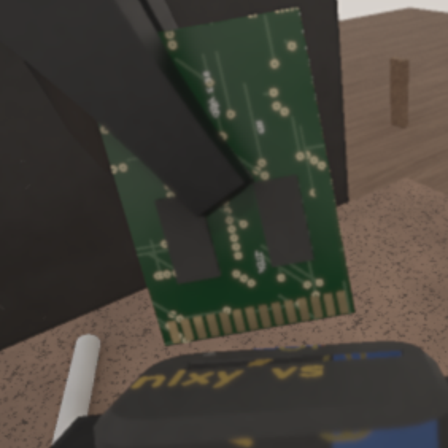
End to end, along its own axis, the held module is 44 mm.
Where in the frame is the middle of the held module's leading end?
(261, 328)
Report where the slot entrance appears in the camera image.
(295, 358)
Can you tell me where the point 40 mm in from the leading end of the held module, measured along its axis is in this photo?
(196, 59)
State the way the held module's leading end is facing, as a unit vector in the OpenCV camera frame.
[0.17, 0.95, 0.27]
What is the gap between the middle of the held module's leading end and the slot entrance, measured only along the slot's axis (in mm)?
3.3 mm
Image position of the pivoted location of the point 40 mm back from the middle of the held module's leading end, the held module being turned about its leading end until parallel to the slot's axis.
(240, 61)
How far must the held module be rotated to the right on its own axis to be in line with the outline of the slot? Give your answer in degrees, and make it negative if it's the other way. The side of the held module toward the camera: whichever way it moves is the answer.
0.5
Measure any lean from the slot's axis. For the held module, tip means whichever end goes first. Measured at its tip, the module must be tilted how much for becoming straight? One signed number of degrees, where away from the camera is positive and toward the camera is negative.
-8.0°
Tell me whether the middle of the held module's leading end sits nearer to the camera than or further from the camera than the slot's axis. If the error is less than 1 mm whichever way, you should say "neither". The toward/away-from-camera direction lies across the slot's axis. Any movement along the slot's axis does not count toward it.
Further
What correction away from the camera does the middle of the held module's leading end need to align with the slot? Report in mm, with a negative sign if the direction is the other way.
-6.4
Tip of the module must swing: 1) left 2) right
1
